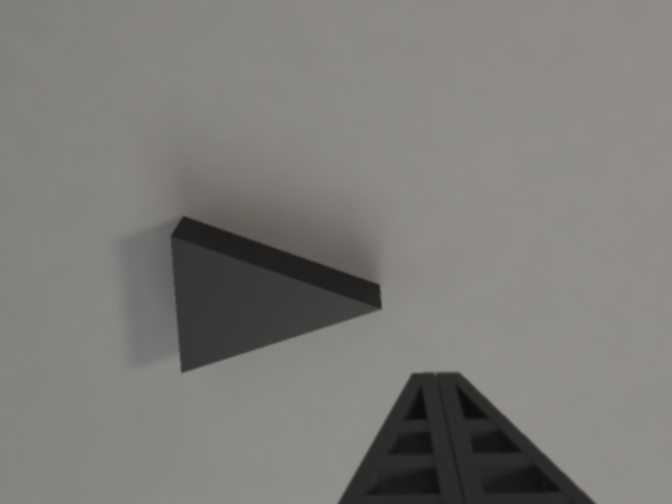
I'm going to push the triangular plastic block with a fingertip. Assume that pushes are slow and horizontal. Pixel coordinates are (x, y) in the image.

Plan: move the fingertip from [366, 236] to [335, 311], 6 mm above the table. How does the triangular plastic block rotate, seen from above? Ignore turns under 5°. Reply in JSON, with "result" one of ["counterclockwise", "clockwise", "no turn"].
{"result": "clockwise"}
